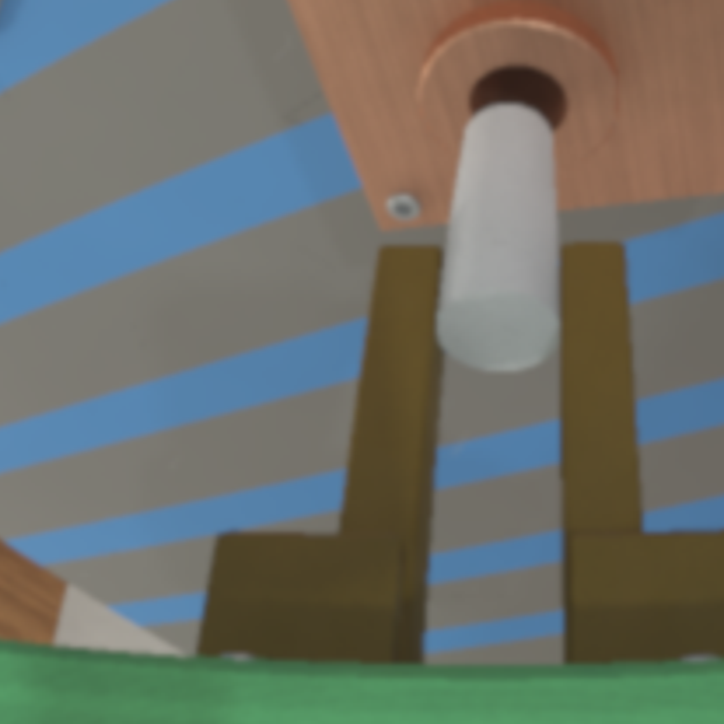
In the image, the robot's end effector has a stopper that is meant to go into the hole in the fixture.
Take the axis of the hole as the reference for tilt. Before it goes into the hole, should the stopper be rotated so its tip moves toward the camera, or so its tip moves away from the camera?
It should be rotated so its tip moves toward the camera.

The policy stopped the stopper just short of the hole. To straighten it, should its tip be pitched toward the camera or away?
Its tip should be pitched toward the camera.

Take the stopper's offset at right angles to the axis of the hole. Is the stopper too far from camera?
Yes

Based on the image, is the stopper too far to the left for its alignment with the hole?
Yes

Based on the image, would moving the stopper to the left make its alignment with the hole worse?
Yes

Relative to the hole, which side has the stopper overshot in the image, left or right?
Left
